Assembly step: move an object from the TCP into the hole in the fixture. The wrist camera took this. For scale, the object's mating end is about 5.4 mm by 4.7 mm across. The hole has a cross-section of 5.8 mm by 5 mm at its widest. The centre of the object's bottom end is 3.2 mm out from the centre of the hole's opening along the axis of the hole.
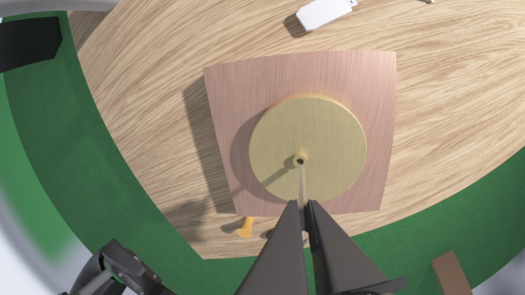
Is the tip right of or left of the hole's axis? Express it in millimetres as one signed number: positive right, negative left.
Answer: 0.7
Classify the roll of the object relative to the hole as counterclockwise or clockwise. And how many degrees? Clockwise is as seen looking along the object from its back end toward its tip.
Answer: Can't tell exactly from this view: somewhere between 18° clockwise and 16° counterclockwise. A closer look or another angle would help.
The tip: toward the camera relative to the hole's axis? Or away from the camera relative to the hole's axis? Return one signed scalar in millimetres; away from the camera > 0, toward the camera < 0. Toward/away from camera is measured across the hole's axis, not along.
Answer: 2.2
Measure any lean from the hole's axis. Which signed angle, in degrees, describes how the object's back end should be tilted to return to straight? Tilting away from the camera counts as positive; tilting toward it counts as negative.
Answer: -15°
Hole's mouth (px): x=299, y=161
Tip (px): x=301, y=166
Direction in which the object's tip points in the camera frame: [0.11, -0.64, 0.76]
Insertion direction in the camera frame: [0.16, -0.42, 0.89]
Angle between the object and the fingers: 7°
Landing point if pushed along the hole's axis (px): x=301, y=164
